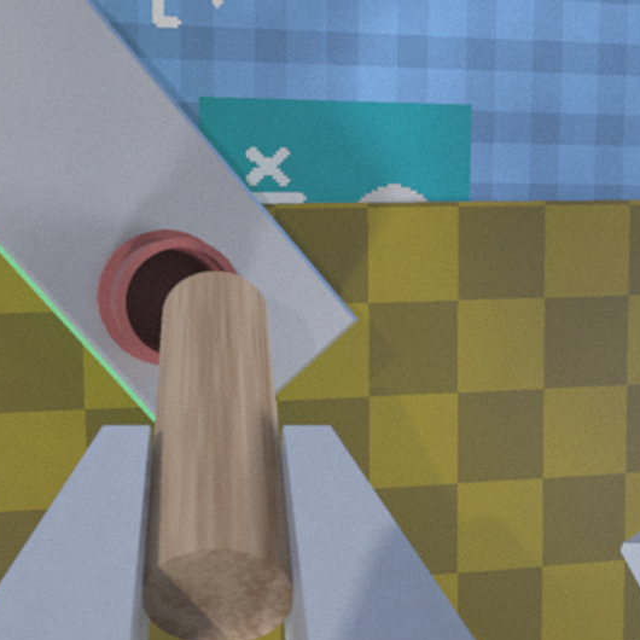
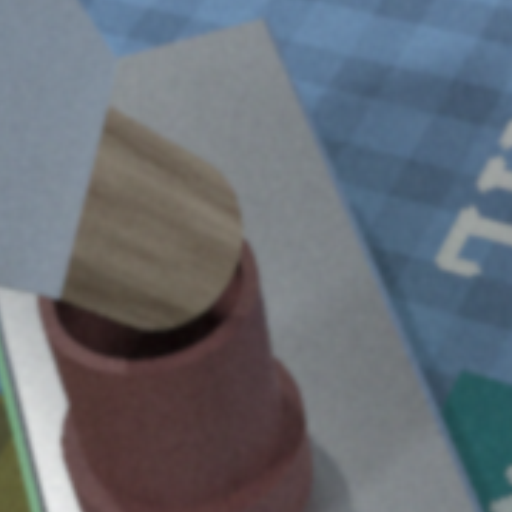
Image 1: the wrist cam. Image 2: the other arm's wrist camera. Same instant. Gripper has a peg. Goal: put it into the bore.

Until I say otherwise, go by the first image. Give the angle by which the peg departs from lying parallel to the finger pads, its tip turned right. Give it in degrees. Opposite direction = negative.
0

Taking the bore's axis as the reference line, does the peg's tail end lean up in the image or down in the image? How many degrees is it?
down, 32 deg

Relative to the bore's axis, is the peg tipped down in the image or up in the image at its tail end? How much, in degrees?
down, 32 deg

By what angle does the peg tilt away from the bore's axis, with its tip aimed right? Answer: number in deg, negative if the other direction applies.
8

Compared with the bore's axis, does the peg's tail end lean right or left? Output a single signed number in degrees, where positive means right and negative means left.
-8

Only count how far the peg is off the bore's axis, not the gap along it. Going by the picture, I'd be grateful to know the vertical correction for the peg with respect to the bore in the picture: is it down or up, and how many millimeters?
Up, 1 mm
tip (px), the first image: x=215, y=315
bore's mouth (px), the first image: x=180, y=302
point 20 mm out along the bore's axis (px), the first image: x=200, y=309
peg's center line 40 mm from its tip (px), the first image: x=217, y=538
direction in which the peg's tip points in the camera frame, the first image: [0.00, -0.58, 0.81]
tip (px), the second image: x=162, y=240
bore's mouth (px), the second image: x=147, y=285
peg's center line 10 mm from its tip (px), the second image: x=97, y=209
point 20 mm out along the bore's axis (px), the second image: x=105, y=116
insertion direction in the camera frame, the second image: [0.12, 0.63, 0.77]
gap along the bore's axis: 9 mm
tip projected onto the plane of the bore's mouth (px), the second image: x=178, y=309
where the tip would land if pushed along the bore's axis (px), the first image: x=205, y=312

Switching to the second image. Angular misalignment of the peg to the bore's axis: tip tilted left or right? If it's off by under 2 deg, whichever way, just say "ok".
right

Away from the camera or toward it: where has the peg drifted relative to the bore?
Toward it

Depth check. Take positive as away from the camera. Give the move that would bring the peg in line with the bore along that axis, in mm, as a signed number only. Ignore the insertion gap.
+3
